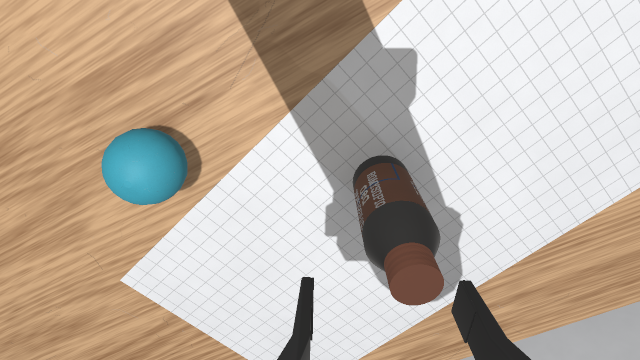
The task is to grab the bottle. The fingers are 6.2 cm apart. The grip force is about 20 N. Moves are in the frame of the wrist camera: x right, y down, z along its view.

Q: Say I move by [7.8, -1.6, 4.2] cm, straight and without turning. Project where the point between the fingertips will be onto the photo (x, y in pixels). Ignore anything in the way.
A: [509, 240]

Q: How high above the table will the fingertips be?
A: 9.7 cm

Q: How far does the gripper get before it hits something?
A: About 4.8 cm

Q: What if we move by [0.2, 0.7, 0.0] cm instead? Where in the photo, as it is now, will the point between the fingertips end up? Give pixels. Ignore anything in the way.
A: [389, 310]

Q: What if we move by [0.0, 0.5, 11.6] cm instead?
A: [356, 251]
